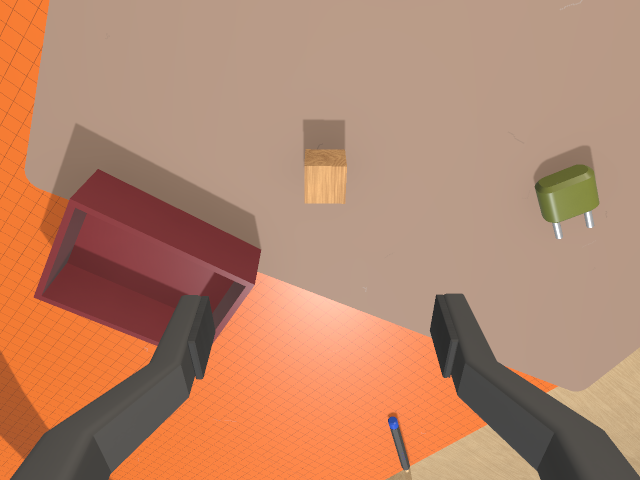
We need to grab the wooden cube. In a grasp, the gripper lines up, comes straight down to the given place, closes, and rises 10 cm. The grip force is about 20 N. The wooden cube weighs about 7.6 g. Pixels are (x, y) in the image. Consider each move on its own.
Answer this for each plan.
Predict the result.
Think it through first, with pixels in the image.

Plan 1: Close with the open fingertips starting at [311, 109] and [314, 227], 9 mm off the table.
Way in: clear.
The fingers overlap it by 14 mm from their tips.
Width at the pads: 23 mm
Once gripped, the pads press on it head-on.
Weight: about 7.6 g
Center of mass: [325, 176], 7 mm horizontally from the middle of where it's gripped
The pads can hold that.
Answer: It's held firmly, and lifts cleanly.

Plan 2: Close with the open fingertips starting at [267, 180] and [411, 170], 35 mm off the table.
Way in: clear.
Between the pads: nothing. They close 12 mm short of it.
Answer: The fingers miss it, and close on air.

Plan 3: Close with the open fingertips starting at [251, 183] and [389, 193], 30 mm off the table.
Way in: clear.
Between the pads: nothing. They close 7 mm short of it.
Answer: The fingers miss it, and close on air.
